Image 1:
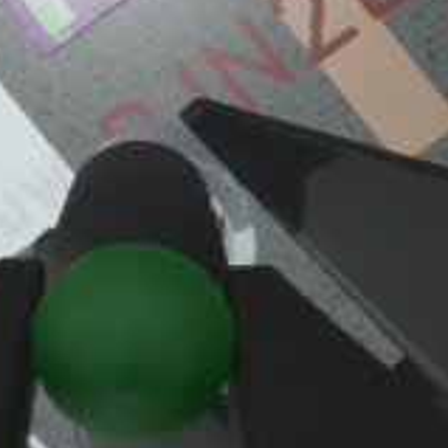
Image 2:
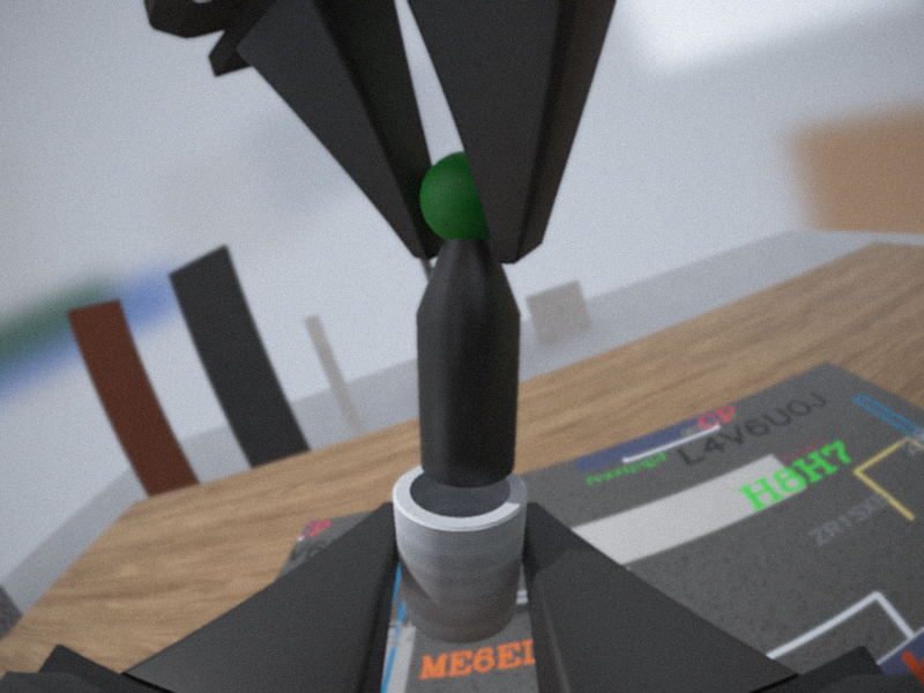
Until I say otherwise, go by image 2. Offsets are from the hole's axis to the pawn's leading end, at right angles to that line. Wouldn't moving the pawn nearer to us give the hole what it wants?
Yes
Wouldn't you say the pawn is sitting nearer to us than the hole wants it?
No
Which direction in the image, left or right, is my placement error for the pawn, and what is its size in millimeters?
Right, 1 mm
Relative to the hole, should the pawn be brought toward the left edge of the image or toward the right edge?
It should be brought toward the left edge.
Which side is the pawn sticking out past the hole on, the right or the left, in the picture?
right
